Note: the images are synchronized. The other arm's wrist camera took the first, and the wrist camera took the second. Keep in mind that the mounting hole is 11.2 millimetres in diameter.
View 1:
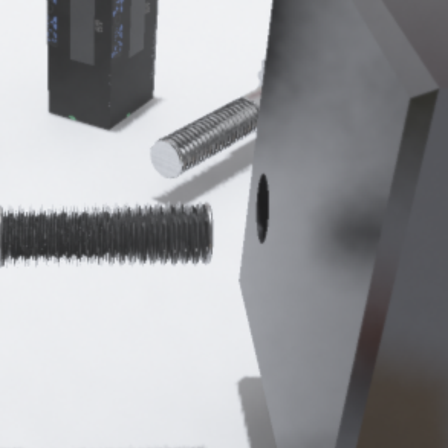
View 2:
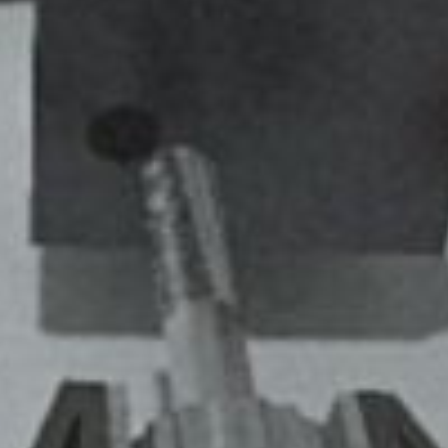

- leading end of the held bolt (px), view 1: (208, 233)
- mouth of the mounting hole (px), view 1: (262, 208)
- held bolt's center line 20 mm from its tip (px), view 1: (77, 235)
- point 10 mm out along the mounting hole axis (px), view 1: (199, 209)
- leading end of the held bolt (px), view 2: (178, 172)
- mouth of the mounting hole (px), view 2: (123, 135)
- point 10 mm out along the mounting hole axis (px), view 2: (126, 174)
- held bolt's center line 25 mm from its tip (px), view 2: (197, 290)
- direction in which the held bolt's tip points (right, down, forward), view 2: [-0.01, -0.67, 0.75]
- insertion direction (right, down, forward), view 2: [0.01, -0.67, 0.75]
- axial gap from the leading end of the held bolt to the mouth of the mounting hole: 9.3 mm
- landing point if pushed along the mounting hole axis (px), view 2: (172, 135)
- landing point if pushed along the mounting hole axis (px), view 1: (269, 233)
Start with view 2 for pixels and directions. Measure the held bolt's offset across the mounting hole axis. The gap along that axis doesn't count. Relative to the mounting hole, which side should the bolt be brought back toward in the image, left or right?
Left
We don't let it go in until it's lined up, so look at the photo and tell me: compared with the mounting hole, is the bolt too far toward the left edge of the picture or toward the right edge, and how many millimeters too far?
Toward the right edge, 7.4 mm
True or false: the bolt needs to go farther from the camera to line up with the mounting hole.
False
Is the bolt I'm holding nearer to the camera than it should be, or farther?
It's farther than it should be.
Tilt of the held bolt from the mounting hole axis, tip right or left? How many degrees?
1° left
